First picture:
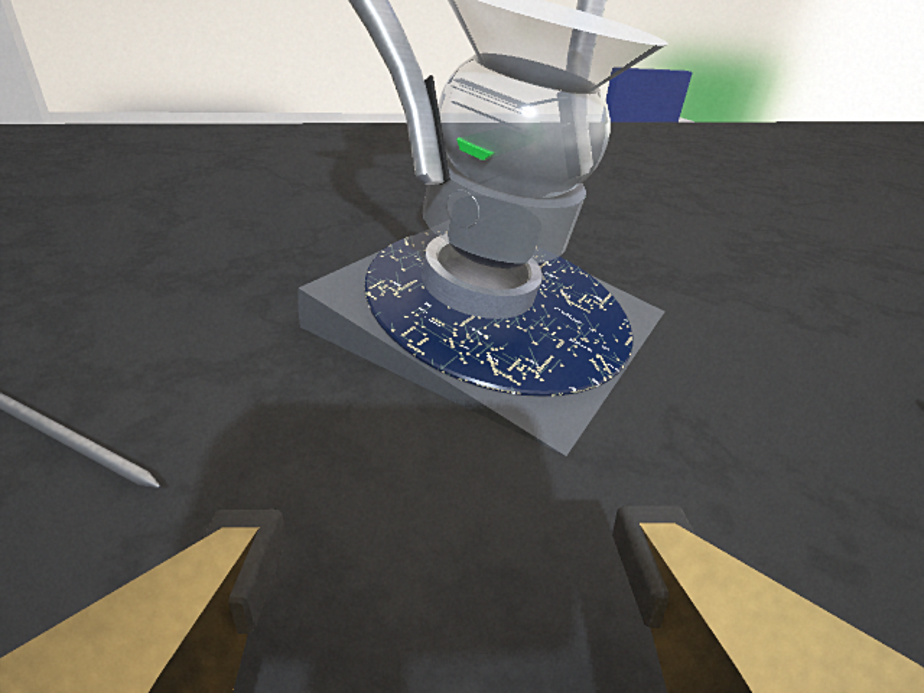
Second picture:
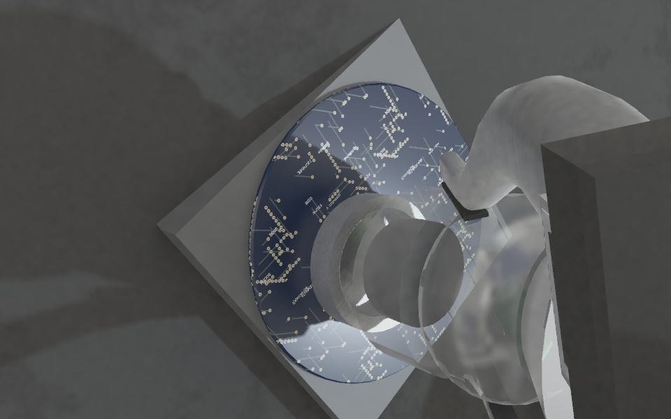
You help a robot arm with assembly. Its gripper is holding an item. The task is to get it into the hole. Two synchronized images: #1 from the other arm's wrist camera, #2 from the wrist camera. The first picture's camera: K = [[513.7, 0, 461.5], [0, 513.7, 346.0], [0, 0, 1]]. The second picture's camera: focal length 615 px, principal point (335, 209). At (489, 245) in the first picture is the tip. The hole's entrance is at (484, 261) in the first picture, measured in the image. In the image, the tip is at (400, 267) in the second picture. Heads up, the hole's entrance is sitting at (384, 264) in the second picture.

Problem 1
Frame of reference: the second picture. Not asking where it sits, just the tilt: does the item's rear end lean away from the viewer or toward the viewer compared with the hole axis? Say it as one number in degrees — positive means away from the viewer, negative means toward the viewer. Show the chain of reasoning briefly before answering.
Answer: Tip at (400, 267)
30 mm back along its center line: (485, 290)
If it were straight, that would be at (485, 290)
The difference has a component of 0.0 px toward the viewer
At about 2.61 px/mm, that's 0.0 / 2.61 = 0.0 mm
Its rear end leans asin(0.0 / 30) = 0° that way
So: 0
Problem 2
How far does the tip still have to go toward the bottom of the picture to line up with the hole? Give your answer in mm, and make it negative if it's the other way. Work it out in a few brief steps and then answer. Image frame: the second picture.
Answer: Tip at (400, 267), hole at (384, 264)
Gap along the axis ≈ 6.2 mm
Pushed straight in, it lands at (385, 263)
Its miss has a component of 0.8 px toward the top of the picture
Scale that way ≈ 3.48 px/mm
Offset = 0.8 / 3.48 = 0.2 mm
So: +0.2
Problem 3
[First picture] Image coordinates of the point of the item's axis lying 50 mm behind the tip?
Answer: (534, 80)
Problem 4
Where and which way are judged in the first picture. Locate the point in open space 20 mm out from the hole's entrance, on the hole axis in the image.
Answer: (499, 206)
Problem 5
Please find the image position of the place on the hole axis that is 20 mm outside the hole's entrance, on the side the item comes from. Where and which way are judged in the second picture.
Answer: (435, 277)
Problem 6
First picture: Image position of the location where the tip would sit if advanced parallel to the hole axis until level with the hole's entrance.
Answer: (485, 262)
